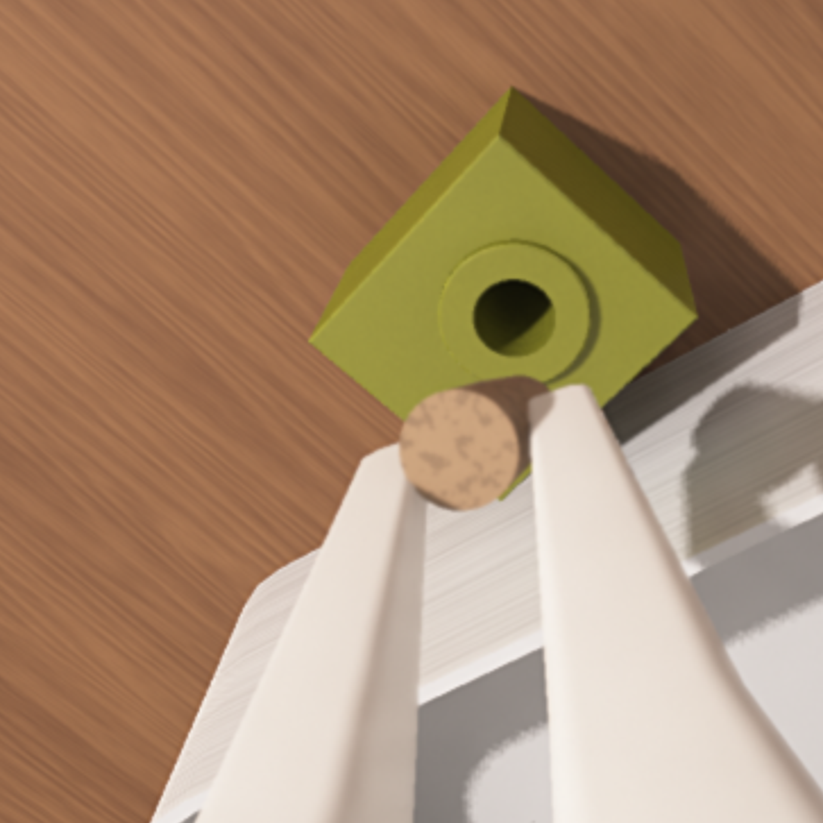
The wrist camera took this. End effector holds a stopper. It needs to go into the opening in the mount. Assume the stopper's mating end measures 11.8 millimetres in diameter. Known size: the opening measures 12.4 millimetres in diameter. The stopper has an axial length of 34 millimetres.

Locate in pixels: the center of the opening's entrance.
(514, 318)
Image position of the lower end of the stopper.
(519, 414)
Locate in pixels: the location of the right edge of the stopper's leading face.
(558, 420)
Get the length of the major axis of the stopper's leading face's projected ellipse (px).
79 px
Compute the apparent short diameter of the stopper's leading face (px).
77 px
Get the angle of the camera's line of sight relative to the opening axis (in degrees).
21 degrees
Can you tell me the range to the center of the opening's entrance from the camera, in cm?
19.1 cm
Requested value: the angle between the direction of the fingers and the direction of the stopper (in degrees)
21 degrees
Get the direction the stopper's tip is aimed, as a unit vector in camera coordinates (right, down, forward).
[0.21, -0.09, 0.97]
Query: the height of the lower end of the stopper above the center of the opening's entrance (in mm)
29.7 mm
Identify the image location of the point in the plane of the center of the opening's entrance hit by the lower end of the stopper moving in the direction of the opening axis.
(528, 331)
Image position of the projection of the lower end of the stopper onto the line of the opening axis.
(503, 400)
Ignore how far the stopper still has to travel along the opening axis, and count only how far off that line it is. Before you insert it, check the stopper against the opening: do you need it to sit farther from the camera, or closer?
Closer
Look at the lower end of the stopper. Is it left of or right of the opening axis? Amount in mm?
Right, 2.3 mm
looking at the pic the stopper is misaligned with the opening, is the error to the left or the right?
to the right
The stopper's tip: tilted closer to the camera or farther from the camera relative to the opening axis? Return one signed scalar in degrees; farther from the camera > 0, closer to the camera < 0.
17
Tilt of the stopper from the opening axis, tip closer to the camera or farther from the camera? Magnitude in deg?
Farther, 17 degrees
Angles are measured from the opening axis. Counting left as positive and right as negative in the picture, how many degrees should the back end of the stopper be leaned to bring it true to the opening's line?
-10°
